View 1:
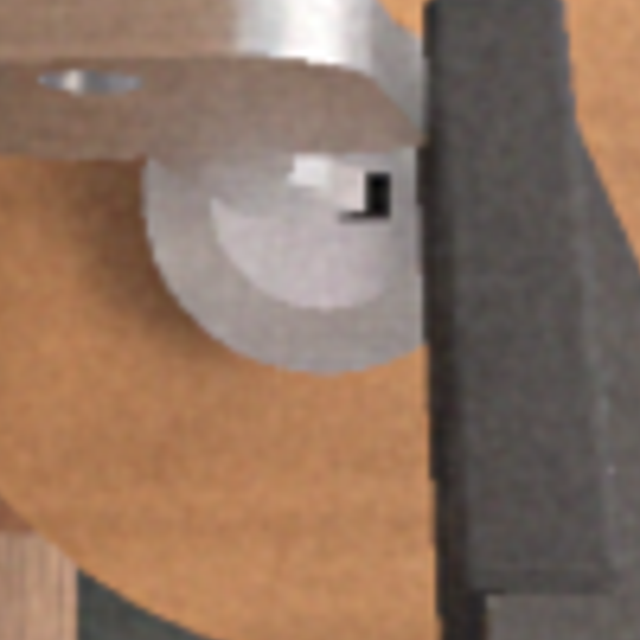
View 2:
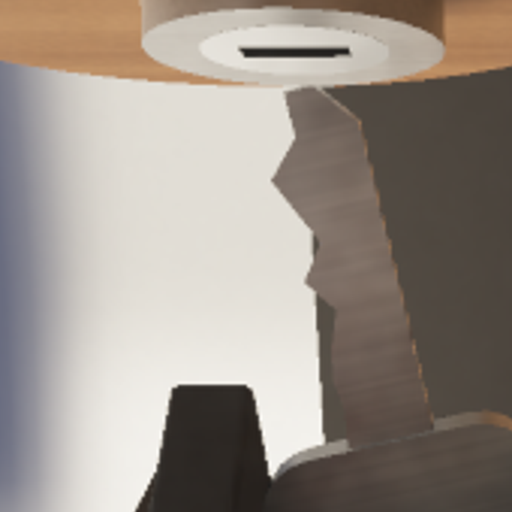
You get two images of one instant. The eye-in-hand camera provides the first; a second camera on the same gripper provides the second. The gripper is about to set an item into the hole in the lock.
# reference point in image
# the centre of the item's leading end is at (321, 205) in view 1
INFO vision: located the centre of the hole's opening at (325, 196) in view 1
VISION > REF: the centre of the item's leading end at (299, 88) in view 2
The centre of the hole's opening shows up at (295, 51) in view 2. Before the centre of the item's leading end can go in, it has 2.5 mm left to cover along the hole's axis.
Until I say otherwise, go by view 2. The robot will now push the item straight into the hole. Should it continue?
Not yet. Tilt the item's tail end 14 deg to the left and 16 deg toward the viewer, pivoting on its leading end. Then push it straight in.
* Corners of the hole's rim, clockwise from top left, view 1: (258, 172), (391, 171), (391, 219), (258, 221)
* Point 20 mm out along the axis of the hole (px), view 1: (328, 259)
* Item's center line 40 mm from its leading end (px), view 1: (113, 55)
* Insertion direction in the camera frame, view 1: [-0.01, -0.15, 0.99]
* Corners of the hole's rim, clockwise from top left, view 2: (237, 46), (348, 45), (352, 55), (244, 56)
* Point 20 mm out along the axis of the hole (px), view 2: (301, 347)
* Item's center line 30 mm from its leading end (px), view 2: (402, 491)
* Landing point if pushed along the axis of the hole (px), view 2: (299, 50)
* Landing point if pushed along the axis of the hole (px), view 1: (320, 198)

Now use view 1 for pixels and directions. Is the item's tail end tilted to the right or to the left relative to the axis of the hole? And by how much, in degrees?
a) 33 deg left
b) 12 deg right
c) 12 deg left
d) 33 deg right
c

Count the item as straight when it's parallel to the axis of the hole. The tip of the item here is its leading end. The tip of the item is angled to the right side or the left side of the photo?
It is angled to the right side.

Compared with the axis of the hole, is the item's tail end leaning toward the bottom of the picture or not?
No
